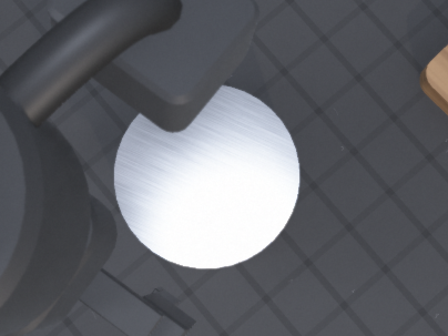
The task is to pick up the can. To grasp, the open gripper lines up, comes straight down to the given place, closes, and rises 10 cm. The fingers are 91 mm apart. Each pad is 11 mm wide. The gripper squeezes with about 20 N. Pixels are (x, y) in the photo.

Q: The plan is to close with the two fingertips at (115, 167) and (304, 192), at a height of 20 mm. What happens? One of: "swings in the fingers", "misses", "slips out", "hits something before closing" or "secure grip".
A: secure grip
